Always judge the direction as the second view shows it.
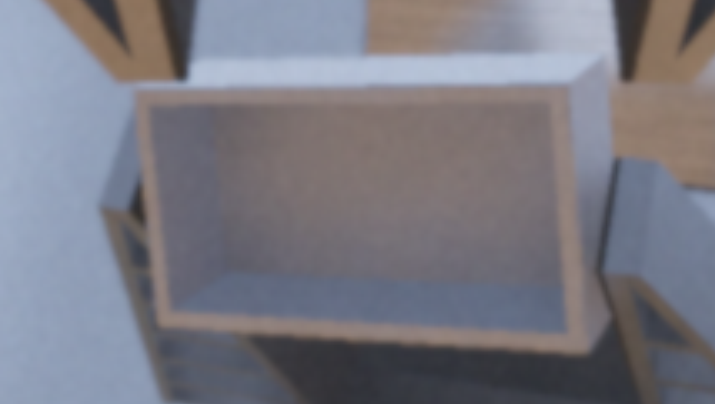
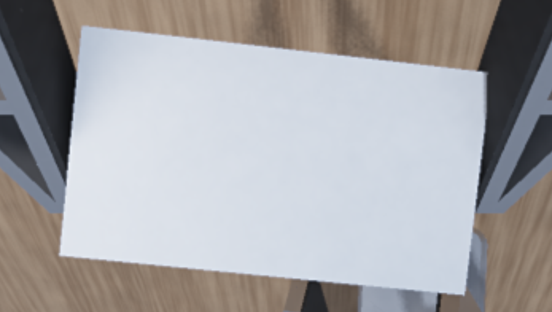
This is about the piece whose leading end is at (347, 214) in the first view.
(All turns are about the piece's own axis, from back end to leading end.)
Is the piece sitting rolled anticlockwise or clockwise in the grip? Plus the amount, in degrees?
Clockwise, 6 degrees

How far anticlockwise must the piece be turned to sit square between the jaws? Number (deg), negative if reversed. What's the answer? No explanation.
6
